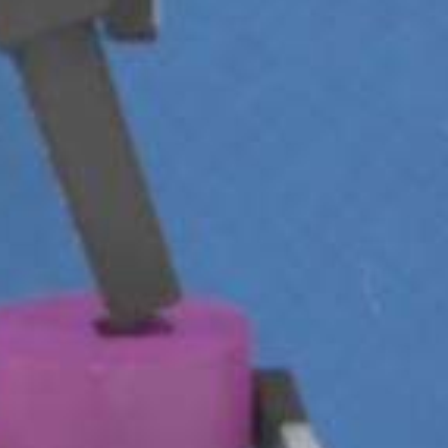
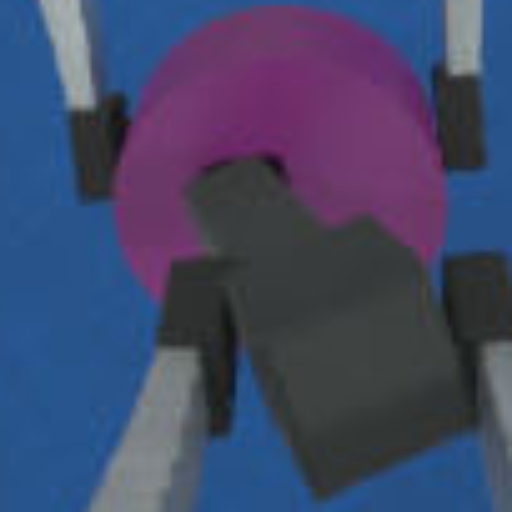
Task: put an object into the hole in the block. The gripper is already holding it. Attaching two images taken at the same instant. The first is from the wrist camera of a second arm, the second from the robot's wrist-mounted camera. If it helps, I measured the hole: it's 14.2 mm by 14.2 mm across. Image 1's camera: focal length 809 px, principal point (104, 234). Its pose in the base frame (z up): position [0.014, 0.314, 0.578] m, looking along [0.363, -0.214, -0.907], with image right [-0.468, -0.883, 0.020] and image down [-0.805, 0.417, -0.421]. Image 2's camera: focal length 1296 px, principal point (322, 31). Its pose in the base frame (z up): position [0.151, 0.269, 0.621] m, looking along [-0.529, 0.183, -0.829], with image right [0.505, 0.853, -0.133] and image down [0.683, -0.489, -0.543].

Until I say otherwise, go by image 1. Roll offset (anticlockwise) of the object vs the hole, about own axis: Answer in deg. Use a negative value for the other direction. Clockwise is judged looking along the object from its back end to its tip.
+4

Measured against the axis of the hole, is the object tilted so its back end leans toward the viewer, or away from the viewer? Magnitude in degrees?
Toward, 14 degrees

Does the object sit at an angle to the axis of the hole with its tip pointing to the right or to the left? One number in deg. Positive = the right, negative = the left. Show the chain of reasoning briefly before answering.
Tip at (141, 299)
50 mm back along its center line: (48, 33)
If it were straight, that would be at (136, 16)
The difference has a component of 85.1 px to the left
At about 5.99 px/mm, that's 85.1 / 5.99 = 14.2 mm
Its back end leans asin(14.2 / 50) = 16° that way, so its tip points to the right
=> +16

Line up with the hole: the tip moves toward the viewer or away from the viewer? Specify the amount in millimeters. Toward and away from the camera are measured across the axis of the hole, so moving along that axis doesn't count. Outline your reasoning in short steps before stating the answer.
Image 1: tip at (141, 299), hole at (132, 326)
Image 2: tip at (234, 207), hole at (247, 196)
Let g be the gap along the axis, d the offset away from image 1's camera, and s the offset to the right in image 1
s ≈ 1.7 mm
In image 1 it looks 4.7 mm out along the axis: 0.96 g + 0.27 d = 4.7
In image 2 it looks 2.0 mm out along the axis: 0.5 g + 0.85 d + 0.17 s = 2.0
Solving: g = 5.2 mm, d = -1.0 mm
=> Away, 1.0 mm

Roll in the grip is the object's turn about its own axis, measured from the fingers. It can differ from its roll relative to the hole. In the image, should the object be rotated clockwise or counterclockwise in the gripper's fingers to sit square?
clockwise

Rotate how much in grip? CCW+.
-18°
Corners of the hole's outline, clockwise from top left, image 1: (90, 318), (163, 314), (178, 334), (98, 339)
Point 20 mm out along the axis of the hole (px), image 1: (130, 218)
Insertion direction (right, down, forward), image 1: [0.02, 0.99, 0.16]
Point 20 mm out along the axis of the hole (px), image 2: (239, 264)
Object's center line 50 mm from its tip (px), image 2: (316, 312)
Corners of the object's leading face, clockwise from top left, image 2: (177, 185), (260, 151), (288, 229), (208, 264)
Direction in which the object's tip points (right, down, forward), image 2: [-0.26, -0.12, 0.96]
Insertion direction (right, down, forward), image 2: [0.00, -0.38, 0.92]
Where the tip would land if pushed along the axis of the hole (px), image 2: (236, 191)
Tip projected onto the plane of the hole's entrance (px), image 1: (141, 327)

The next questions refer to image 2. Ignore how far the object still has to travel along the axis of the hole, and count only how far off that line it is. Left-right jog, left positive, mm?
-1.9 mm

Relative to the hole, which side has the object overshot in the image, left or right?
Left
